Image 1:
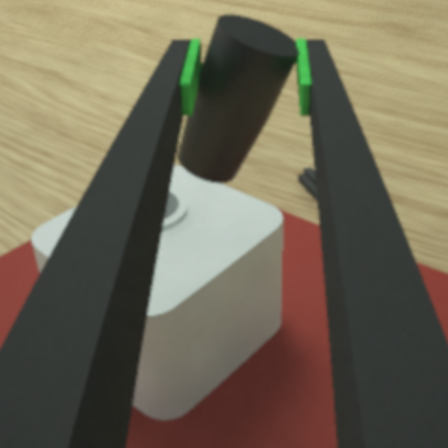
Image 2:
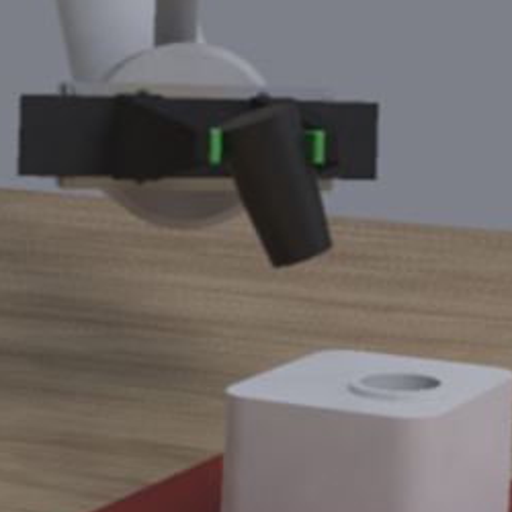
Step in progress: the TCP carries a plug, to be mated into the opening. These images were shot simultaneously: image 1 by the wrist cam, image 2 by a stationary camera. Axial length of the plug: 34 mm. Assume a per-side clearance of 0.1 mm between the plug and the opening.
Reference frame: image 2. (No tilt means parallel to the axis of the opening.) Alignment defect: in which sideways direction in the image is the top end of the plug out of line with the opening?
Left
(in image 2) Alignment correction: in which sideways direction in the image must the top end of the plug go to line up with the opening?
Right
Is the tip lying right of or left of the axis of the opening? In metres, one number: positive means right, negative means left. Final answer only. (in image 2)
-0.0236
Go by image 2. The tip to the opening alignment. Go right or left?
Right
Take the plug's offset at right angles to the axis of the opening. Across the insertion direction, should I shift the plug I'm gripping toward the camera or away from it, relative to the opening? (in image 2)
I should shift it toward the camera.
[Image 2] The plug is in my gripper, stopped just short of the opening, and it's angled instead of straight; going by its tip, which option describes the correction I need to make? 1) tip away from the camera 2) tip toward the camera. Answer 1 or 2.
2
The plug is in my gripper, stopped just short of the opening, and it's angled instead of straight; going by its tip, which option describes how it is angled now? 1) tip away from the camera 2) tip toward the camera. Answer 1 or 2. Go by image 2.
1
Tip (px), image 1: [206, 164]
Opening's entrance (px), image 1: [147, 204]
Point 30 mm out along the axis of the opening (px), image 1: [137, 110]
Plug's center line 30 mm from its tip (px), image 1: [252, 52]
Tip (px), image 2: [302, 255]
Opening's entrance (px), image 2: [400, 382]
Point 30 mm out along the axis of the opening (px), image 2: [406, 250]
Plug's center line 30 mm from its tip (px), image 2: [260, 134]
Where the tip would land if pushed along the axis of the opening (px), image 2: [297, 364]
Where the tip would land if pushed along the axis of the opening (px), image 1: [211, 250]
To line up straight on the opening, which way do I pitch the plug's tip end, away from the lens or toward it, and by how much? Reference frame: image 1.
Toward the lens, 4°
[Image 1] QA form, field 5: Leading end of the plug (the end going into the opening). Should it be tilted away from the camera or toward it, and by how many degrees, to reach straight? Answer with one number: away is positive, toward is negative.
-4°
